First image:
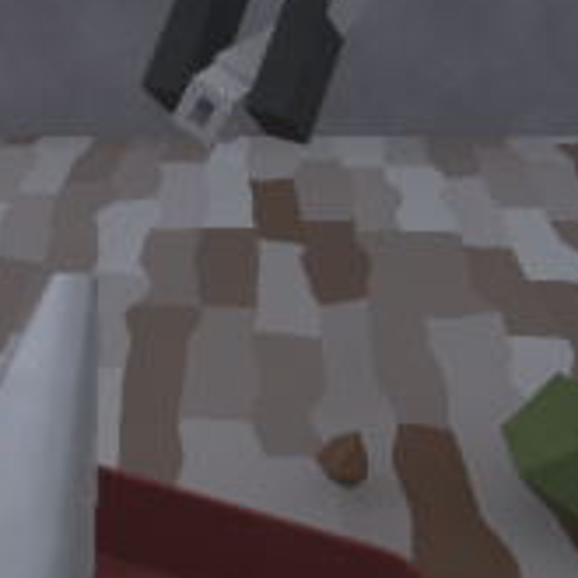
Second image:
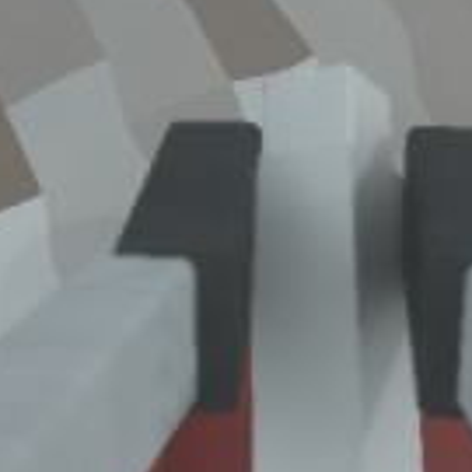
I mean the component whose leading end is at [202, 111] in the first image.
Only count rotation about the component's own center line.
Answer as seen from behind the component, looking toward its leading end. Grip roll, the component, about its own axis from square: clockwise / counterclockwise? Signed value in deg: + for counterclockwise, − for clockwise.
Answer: 24
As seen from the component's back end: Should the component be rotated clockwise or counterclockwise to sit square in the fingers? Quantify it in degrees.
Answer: 24 deg clockwise
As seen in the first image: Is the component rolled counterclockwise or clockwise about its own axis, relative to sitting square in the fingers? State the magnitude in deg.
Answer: 24 deg clockwise
